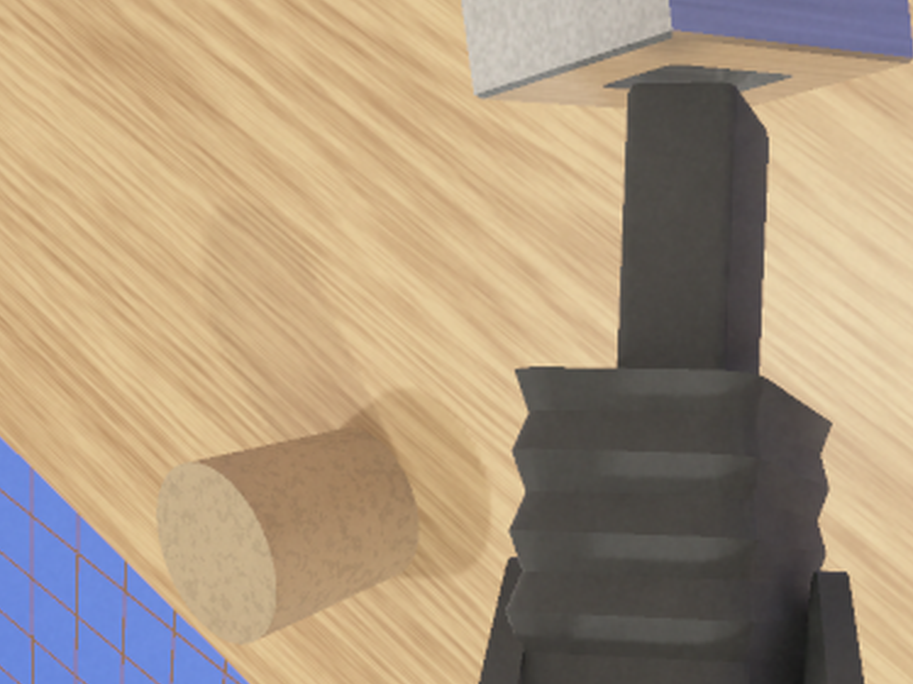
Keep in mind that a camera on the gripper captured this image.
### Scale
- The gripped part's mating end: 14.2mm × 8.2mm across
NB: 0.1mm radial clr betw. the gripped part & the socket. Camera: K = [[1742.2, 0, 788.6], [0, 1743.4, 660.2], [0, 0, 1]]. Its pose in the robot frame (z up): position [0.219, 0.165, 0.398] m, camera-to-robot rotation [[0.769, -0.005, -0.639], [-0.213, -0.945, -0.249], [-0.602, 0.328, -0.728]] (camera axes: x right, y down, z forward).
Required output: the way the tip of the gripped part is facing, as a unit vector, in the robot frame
[0.06, 0.94, -0.33]
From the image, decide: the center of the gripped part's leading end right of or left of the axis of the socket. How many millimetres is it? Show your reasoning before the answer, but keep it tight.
Tip at (701, 108), socket at (699, 81)
Gap along the axis ≈ 3.0 mm
Pushed straight in, it lands at (696, 68)
Its miss has a component of 1.2 px left
Scale that way ≈ 13.01 px/mm
Offset = 1.2 / 13.01 = 0.1 mm
Answer: Left, 0.1 mm
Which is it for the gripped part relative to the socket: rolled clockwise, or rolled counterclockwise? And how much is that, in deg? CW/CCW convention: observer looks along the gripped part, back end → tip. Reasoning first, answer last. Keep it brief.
Across its tip, its midline runs from (652, 109) to (751, 108)
Matched to the socket, that would run from (665, 116) to (739, 101)
So it's rolled about 31° clockwise
Answer: Clockwise, 31 degrees
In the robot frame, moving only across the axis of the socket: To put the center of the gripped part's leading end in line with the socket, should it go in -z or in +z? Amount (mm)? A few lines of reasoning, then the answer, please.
Move right ≈ 0.1 mm, along [0.76, -0.10, -0.65]
Move away from the camera ≈ 5.2 mm, along [-0.65, -0.11, -0.75]
z: 0.1 × -0.65 + 5.2 × -0.75 = -4.0 mm
Answer: -z, 4.0 mm
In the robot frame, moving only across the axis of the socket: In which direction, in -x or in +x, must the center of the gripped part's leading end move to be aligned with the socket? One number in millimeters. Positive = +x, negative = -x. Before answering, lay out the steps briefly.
Move right ≈ 0.1 mm, along [0.76, -0.10, -0.65]
Move away from the camera ≈ 5.2 mm, along [-0.65, -0.11, -0.75]
x: 0.1 × 0.76 + 5.2 × -0.65 = -3.3 mm
Answer: -3.3
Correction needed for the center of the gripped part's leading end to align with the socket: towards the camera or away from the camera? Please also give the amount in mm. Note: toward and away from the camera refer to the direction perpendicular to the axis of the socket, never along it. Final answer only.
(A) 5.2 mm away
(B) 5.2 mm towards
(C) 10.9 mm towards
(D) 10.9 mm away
A
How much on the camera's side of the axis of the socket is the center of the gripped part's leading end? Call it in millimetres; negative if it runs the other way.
5.2
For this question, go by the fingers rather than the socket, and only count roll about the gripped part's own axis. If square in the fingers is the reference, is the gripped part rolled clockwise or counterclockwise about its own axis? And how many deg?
Counterclockwise, 14 degrees
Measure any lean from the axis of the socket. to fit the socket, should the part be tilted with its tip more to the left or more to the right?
left
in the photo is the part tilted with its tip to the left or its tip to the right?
right
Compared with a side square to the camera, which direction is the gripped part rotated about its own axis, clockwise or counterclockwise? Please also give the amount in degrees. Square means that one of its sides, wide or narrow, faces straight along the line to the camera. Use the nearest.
Counterclockwise, 14 degrees
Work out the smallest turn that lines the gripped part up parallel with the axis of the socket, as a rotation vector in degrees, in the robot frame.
[11, 0, 3]
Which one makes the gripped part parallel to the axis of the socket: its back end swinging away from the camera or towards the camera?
Away
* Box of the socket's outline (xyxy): [596, 63, 799, 96]
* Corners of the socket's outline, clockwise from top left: (596, 87), (672, 63), (799, 75), (723, 96)
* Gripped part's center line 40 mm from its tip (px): (680, 637)
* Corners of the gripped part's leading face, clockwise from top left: (628, 83), (733, 82), (768, 132), (673, 133)
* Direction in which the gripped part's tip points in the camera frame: [0.04, -1.00, -0.04]
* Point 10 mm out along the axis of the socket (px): (715, 211)
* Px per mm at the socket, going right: 12.8
